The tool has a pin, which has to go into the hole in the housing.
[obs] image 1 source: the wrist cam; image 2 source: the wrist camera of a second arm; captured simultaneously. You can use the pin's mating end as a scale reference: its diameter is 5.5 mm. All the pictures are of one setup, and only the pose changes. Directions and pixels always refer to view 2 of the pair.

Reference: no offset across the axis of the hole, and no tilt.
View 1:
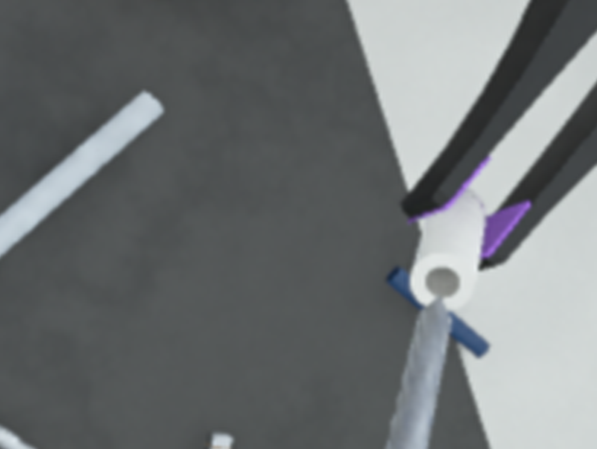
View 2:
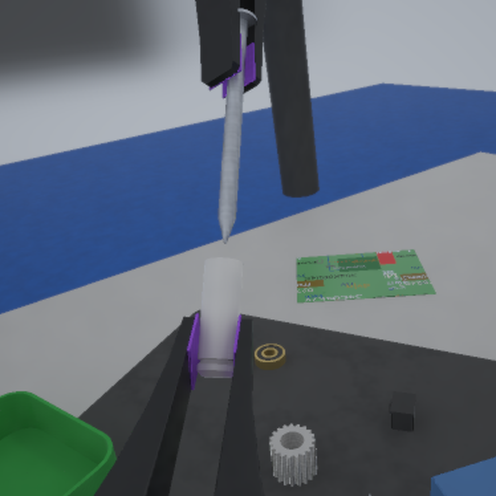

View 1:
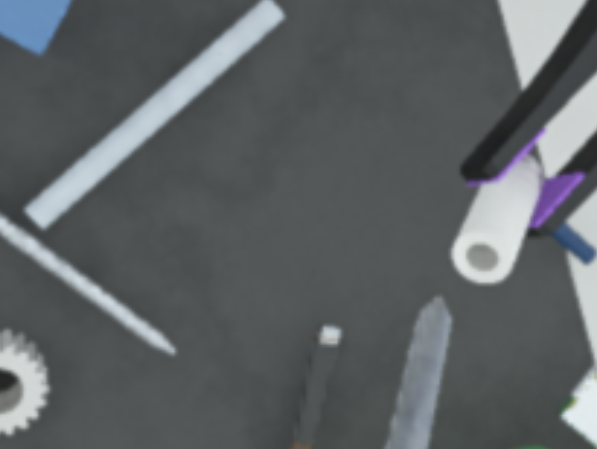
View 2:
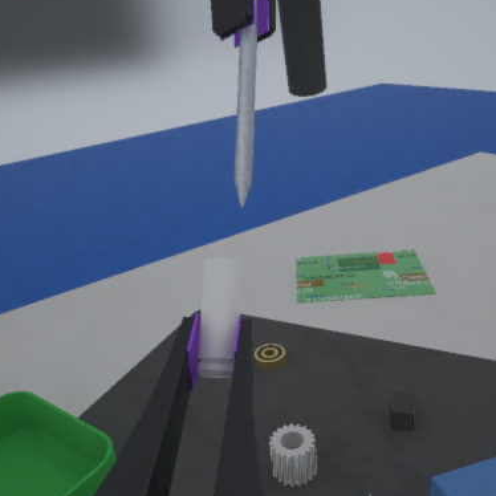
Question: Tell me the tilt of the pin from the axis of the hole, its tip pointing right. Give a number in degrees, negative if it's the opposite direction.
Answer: +1
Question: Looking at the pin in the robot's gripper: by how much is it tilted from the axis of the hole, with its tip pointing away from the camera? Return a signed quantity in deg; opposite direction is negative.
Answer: +12
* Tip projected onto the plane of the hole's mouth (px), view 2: [238, 263]

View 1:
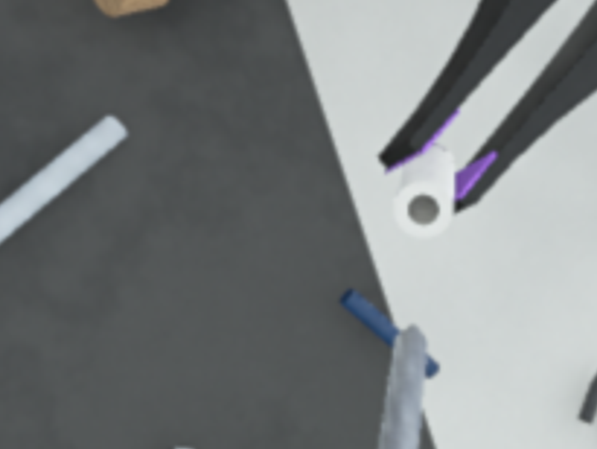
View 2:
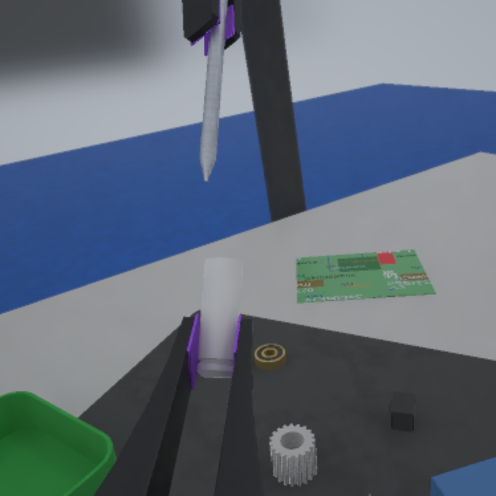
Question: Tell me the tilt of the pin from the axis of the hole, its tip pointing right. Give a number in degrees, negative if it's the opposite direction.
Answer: 0
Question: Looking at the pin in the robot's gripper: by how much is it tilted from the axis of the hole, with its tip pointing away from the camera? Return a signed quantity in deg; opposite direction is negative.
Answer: 0
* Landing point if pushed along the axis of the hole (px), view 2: [199, 268]

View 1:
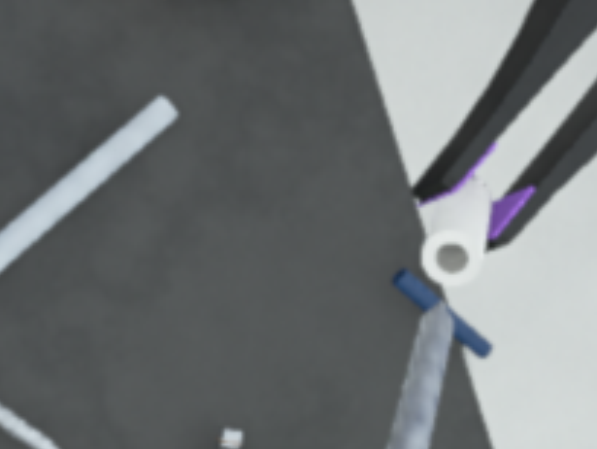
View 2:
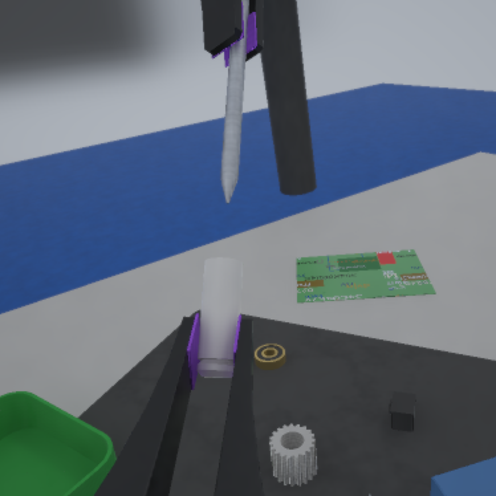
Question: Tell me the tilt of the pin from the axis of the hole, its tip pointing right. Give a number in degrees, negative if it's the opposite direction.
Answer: 0
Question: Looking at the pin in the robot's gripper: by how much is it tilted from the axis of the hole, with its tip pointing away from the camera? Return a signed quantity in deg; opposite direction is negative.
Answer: 0
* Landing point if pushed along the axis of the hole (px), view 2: [223, 262]
